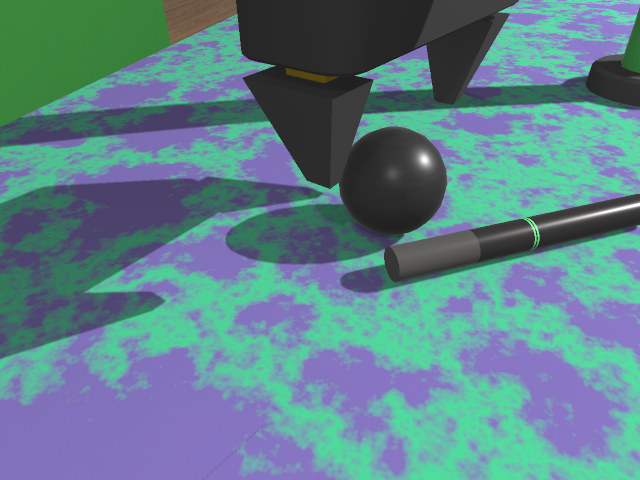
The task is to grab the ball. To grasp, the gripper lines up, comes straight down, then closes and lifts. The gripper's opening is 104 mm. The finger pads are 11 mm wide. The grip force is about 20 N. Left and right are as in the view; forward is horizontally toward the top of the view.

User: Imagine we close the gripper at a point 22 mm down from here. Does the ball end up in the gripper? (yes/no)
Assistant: yes
